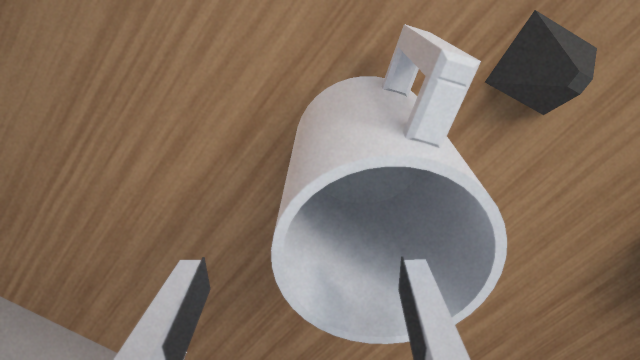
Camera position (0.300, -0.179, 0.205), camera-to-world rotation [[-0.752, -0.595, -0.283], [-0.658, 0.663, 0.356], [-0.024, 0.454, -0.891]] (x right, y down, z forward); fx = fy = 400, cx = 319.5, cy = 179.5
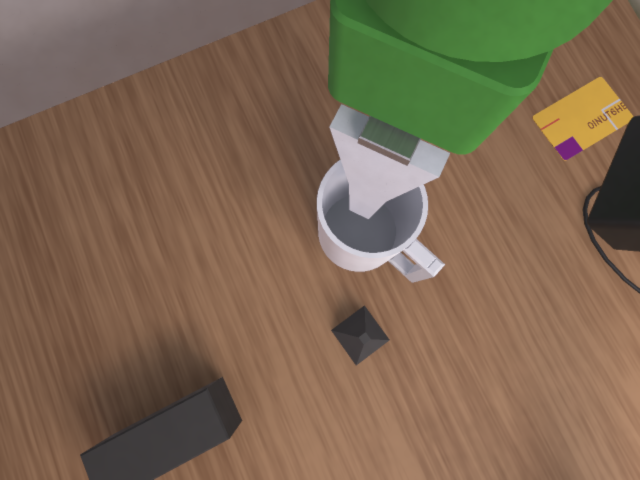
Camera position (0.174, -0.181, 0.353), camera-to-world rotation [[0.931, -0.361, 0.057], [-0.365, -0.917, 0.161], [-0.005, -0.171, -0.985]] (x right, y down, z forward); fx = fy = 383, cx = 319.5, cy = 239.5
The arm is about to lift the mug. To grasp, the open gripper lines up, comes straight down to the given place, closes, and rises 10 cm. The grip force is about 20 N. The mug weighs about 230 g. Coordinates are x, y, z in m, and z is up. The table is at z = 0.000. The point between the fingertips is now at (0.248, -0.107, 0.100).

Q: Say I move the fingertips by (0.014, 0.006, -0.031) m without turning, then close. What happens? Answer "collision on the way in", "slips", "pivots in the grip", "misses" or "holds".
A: holds

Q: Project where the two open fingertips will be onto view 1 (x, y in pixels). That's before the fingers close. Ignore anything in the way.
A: (191, 212) and (351, 211)

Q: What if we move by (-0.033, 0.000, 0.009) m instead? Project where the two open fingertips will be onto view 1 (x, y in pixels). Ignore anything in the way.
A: (281, 342) and (472, 343)

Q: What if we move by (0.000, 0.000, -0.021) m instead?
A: (222, 237) and (391, 236)

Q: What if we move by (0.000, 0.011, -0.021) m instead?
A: (207, 253) and (371, 252)

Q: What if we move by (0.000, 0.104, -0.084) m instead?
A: (150, 281) and (254, 281)

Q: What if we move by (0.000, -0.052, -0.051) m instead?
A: (313, 115) and (474, 113)

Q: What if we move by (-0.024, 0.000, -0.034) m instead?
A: (276, 251) and (427, 250)

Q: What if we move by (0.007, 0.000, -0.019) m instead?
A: (205, 229) and (377, 228)
